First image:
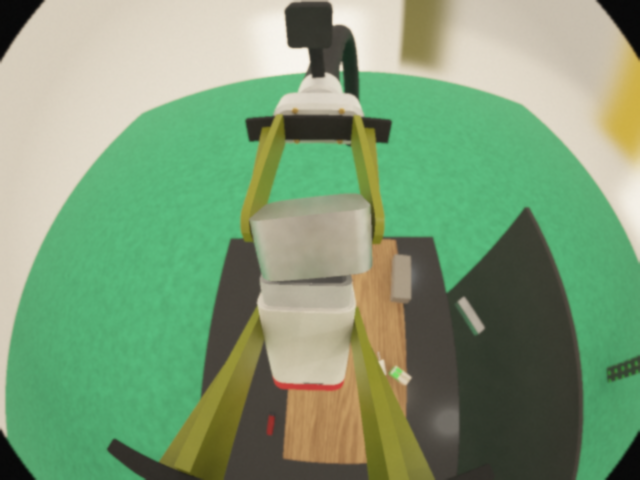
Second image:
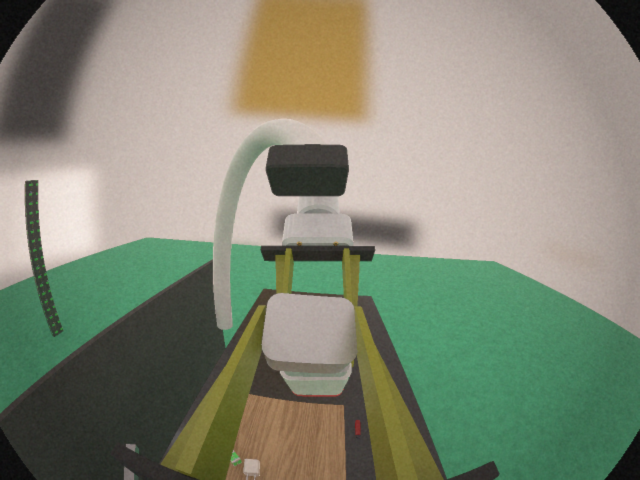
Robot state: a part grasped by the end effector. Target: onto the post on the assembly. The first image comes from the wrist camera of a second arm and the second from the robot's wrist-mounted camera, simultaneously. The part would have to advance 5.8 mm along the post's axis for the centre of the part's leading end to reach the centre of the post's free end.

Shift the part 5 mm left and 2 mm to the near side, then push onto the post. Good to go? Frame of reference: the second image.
No. That move goes the wrong way. Tilt the part's tail end 7° left and 4° to the far side, pivoting on its leading end. Move the part 5 mm right and 2 mm to the near side. Then push it straight on.
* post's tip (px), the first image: [307, 266]
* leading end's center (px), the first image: [317, 258]
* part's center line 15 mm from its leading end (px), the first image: [313, 228]
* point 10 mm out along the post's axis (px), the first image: [307, 248]
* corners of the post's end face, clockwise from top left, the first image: [271, 250], [346, 252], [353, 286], [257, 283]
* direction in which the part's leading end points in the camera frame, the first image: [0.11, 0.92, 0.37]
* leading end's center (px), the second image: [307, 342]
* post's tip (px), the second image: [315, 348]
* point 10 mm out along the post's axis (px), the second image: [314, 342]
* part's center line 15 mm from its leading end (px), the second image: [309, 334]
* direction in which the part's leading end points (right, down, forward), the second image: [-0.12, 0.67, 0.73]
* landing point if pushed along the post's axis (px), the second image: [307, 345]
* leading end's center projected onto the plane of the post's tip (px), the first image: [317, 268]
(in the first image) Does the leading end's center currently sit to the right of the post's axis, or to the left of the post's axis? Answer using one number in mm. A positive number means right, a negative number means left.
5
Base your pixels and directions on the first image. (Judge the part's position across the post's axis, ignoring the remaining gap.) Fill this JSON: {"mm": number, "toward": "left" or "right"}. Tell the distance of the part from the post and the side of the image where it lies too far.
{"mm": 5, "toward": "right"}
